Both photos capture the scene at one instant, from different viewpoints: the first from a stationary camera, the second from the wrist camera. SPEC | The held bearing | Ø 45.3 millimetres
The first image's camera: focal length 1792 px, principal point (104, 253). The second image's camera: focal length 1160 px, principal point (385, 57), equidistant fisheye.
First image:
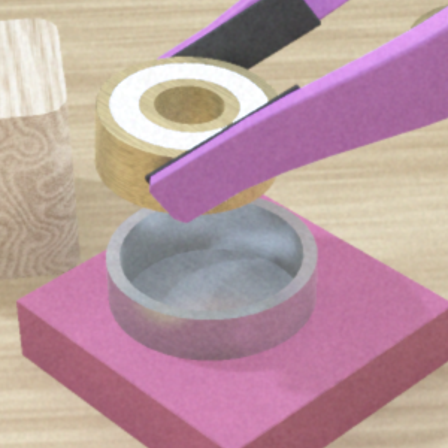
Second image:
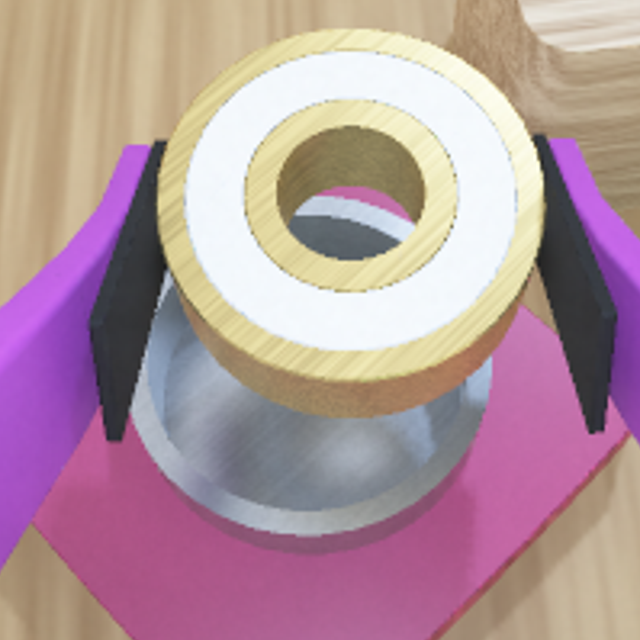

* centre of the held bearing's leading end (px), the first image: (186, 161)
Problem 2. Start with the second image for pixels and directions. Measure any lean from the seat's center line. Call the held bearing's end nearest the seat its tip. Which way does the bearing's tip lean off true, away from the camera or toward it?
Away
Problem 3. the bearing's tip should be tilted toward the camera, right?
yes
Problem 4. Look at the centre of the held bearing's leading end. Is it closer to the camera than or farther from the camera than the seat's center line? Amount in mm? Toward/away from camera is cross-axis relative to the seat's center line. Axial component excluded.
5.2 mm farther
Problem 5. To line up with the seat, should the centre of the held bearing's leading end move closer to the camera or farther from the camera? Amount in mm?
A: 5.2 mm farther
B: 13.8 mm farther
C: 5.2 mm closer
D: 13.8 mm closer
C
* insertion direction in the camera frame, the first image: [0.06, 0.79, 0.60]
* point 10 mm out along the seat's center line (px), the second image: (303, 328)
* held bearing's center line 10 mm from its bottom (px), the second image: (350, 214)
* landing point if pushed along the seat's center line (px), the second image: (352, 319)
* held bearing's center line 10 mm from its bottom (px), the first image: (188, 127)
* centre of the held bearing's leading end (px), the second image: (351, 246)
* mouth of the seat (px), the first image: (211, 252)
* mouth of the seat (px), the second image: (306, 355)
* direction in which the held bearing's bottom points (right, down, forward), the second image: [-0.02, 0.53, 0.85]
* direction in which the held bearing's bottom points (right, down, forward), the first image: [-0.02, 0.80, 0.61]
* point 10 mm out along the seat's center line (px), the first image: (210, 220)
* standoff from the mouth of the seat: 23.5 mm
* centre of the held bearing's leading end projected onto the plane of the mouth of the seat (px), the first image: (189, 237)
